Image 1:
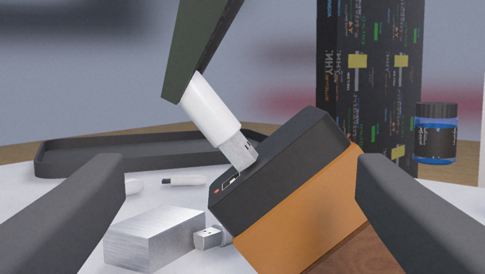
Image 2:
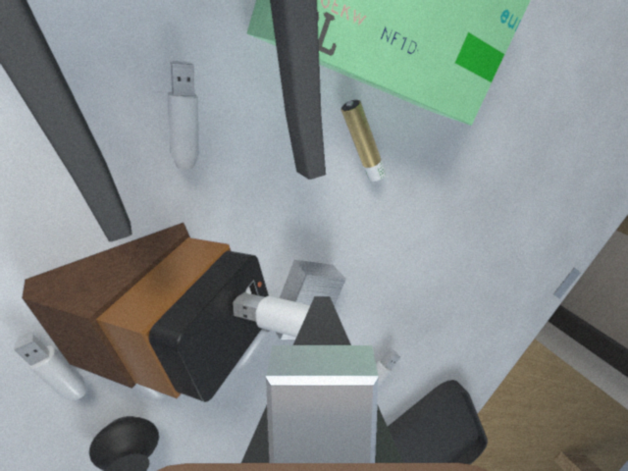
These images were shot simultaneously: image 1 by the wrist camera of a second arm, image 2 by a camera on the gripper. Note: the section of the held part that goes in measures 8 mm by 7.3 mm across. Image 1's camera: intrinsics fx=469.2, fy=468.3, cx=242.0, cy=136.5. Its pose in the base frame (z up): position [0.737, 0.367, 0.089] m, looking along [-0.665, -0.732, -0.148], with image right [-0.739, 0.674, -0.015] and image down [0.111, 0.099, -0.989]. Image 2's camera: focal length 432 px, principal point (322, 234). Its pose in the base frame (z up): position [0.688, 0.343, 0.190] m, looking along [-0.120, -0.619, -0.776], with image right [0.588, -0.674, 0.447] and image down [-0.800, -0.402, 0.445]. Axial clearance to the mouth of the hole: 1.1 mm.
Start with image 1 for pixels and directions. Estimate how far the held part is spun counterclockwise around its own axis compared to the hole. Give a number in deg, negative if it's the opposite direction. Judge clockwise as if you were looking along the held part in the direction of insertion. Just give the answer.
-19

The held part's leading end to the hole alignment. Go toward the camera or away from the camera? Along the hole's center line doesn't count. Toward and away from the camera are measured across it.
Away

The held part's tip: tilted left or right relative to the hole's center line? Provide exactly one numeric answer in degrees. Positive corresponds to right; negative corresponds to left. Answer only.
-1
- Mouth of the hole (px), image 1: (230, 180)
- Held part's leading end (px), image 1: (249, 163)
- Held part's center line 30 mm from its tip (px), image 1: (195, 96)
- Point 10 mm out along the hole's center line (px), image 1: (213, 159)
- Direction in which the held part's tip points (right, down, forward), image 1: [0.62, 0.77, 0.15]
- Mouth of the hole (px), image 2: (251, 294)
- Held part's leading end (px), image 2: (238, 305)
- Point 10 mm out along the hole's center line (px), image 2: (271, 299)
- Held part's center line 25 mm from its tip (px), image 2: (293, 318)
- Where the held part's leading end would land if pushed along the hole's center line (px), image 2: (236, 304)
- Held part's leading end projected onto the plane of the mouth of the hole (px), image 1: (251, 165)
